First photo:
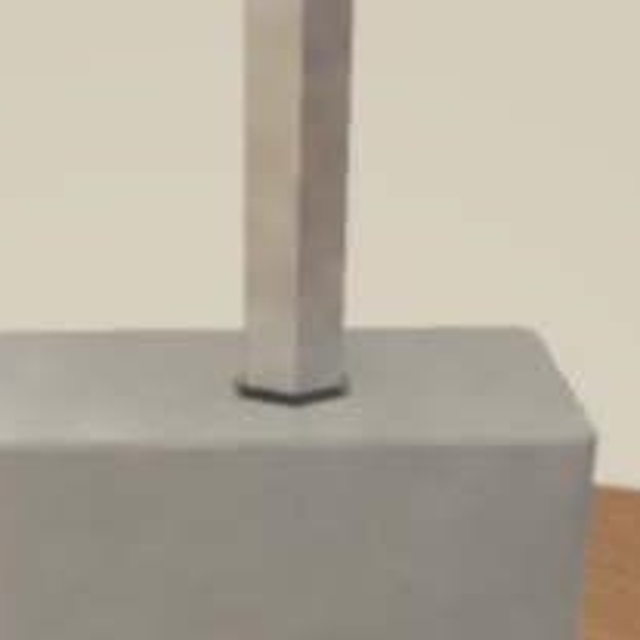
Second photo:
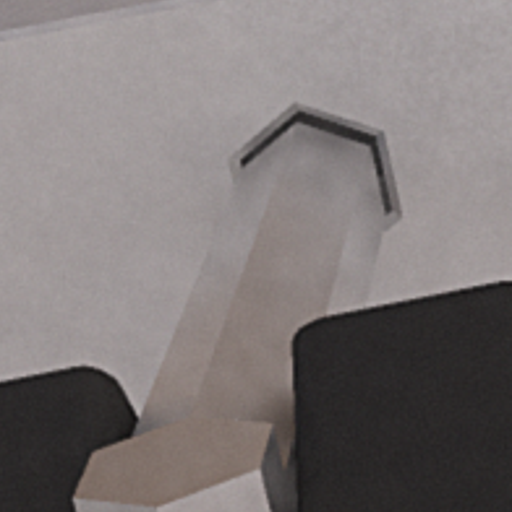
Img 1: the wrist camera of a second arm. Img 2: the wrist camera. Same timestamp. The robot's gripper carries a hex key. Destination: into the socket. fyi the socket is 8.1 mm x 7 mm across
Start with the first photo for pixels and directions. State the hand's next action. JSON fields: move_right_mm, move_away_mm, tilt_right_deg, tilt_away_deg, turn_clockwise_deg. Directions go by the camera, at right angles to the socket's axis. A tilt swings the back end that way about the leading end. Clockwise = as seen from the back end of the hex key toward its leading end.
{"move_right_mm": 0.0, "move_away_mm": 0.0, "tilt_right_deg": 0, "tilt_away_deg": 0, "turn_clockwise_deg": 0}
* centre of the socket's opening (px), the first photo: (291, 385)
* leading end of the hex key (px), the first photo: (291, 382)
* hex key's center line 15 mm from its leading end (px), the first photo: (295, 161)
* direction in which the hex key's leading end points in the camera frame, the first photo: [0.00, 0.87, 0.50]
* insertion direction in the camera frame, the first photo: [0.00, 0.87, 0.50]
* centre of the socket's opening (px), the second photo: (315, 188)
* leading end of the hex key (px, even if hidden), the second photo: (314, 190)
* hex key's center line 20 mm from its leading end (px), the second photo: (268, 338)
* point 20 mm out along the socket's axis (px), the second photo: (269, 338)
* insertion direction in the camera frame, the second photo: [0.11, -0.34, 0.94]
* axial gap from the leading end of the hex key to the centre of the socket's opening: 0.2 mm
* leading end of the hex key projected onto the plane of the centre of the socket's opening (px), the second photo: (314, 189)
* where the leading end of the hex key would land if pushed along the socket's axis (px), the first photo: (291, 384)
